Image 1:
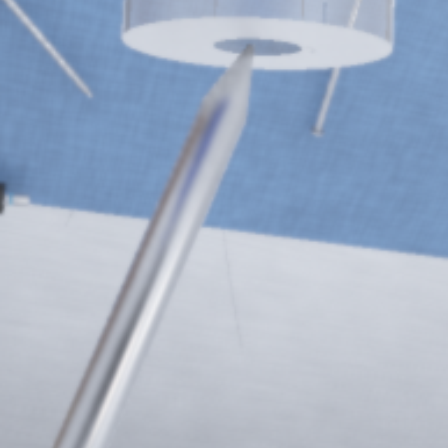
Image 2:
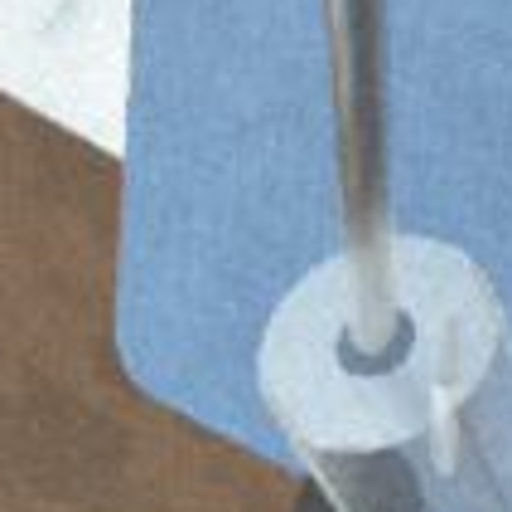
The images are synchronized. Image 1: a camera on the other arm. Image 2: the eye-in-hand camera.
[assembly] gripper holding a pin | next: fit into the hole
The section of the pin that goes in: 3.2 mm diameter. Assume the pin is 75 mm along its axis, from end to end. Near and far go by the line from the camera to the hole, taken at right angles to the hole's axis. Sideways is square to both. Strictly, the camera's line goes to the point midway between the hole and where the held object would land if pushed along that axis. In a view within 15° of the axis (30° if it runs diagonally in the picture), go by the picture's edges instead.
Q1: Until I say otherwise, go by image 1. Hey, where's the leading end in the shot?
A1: [251, 45]

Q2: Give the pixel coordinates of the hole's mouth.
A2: [257, 47]

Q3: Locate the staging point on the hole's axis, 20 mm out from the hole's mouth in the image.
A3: [246, 339]

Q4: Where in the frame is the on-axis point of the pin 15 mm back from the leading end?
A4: [162, 253]

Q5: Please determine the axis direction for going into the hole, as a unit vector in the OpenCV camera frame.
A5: [0.04, -1.00, 0.05]

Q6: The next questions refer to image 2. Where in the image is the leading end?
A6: [373, 357]

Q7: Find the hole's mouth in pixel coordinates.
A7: [375, 340]

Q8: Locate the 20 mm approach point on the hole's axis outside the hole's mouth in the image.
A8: [275, 158]

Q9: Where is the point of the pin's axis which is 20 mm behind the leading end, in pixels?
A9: [367, 224]

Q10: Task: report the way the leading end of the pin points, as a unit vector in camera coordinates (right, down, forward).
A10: [0.04, 0.26, 0.97]

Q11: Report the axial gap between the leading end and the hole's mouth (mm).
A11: 0.2

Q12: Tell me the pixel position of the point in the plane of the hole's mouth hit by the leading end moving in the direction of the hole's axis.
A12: [374, 359]

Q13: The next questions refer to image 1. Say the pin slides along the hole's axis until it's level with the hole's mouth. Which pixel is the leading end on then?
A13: [251, 42]

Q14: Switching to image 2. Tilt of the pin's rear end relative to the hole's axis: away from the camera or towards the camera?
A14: towards

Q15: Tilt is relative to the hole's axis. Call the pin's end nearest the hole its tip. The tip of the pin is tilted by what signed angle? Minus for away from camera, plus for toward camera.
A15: -18°

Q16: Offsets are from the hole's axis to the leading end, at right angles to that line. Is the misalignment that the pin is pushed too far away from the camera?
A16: No

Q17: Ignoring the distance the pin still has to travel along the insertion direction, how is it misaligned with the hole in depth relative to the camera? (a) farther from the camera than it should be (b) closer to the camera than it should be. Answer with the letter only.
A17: b

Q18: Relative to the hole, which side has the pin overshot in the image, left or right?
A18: Left

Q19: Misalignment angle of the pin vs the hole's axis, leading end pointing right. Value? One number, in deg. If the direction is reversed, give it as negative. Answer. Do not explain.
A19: -11

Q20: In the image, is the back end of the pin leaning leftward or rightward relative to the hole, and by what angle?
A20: Rightward, 11°

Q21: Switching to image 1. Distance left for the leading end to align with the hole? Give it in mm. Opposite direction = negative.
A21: -0.4

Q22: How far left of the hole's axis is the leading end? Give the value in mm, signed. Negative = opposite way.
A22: 0.4
